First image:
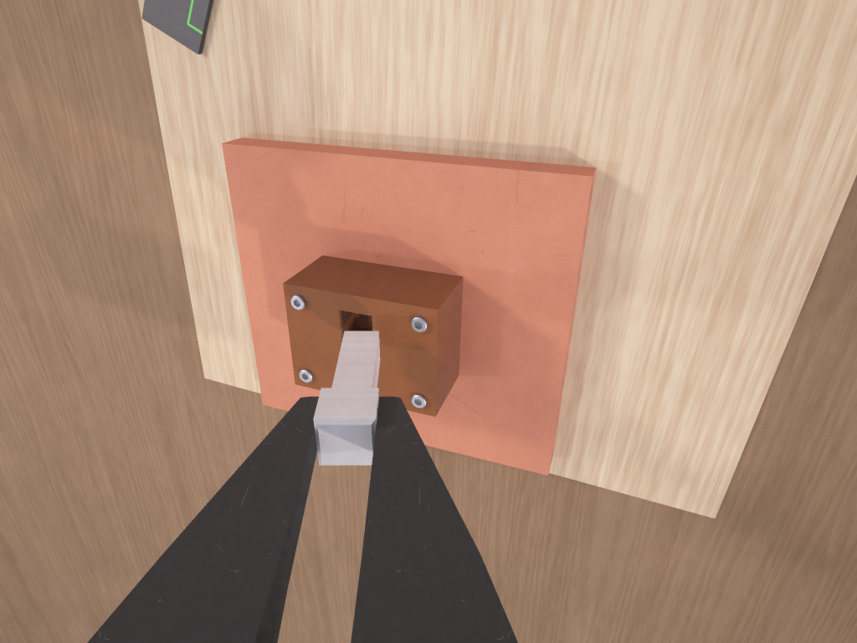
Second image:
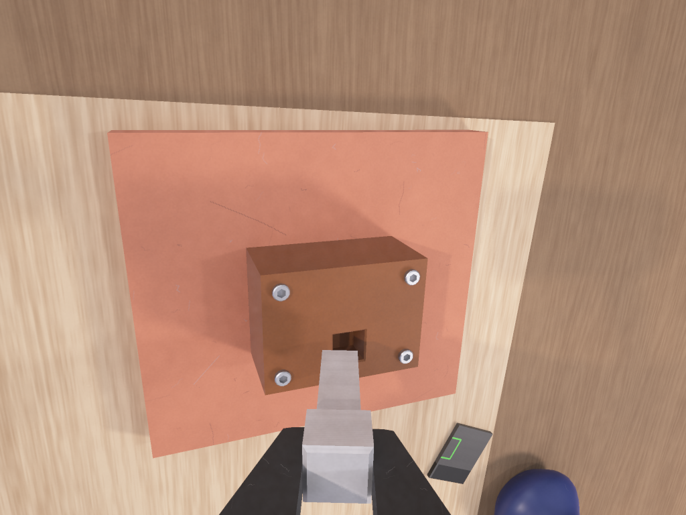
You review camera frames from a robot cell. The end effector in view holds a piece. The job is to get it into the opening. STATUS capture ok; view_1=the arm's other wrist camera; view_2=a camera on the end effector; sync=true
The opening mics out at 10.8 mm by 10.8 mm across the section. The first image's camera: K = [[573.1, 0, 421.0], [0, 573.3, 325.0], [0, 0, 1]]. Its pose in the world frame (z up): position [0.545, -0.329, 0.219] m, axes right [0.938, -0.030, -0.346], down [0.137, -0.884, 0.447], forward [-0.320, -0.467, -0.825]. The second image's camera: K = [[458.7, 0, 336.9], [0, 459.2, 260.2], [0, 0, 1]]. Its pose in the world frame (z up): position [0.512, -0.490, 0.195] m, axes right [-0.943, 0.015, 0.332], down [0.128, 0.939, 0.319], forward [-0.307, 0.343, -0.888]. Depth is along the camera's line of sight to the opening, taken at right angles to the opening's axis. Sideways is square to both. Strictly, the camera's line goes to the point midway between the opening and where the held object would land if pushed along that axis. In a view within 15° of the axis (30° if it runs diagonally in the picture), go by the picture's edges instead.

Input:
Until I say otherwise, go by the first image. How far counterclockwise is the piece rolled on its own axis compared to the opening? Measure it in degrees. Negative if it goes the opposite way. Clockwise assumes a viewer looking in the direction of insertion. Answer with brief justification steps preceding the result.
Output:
Across its tip, its midline runs from (345, 345) to (379, 345)
Matched to the opening, that would run from (345, 345) to (379, 345)
So it's rolled about 0°
Answer: 0

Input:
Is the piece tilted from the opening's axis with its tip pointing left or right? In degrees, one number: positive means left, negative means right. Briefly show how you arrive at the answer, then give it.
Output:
Tip at (362, 345)
30 mm back along its center line: (352, 408)
If it were straight, that would be at (312, 400)
The difference has a component of 33.6 px right
At about 3.87 px/mm, that's 33.6 / 3.87 = 8.7 mm
Its rear end leans asin(8.7 / 30) = 17° that way, so its tip points left
Answer: 17

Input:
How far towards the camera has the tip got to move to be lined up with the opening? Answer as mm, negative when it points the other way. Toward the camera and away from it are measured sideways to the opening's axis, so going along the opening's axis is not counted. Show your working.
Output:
The first image: tip at (362, 345), opening at (356, 329)
The second image: tip at (339, 366), opening at (349, 347)
Let g be the gap along the axis, d the offset away from the first image's camera, and s the offset to the right in the first image
s ≈ 4.9 mm
In the first image it looks 2.3 mm out along the axis: 0.63 g + 0.78 d - 0.02 s = 2.3
In the second image it looks 2.5 mm out along the axis: 0.59 g - 0.26 d - 0.76 s = 2.5
Solving: g = 8.8 mm, d = -4.0 mm
Answer: -4.0
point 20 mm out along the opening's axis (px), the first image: (326, 360)
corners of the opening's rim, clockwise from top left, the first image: (340, 311), (371, 316), (372, 346), (342, 340)
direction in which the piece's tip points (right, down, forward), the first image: [0.00, -0.51, 0.86]
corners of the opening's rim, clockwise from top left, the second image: (333, 335), (365, 330), (364, 360), (332, 365)
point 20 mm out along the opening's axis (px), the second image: (374, 383)
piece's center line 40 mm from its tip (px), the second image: (337, 464)
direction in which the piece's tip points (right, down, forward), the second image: [0.01, -0.30, 0.95]
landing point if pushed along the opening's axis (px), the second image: (330, 351)
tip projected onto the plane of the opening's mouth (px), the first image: (374, 332)

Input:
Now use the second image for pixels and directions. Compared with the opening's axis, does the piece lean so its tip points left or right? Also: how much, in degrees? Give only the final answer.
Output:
right, 16°

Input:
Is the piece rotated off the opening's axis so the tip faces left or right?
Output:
right
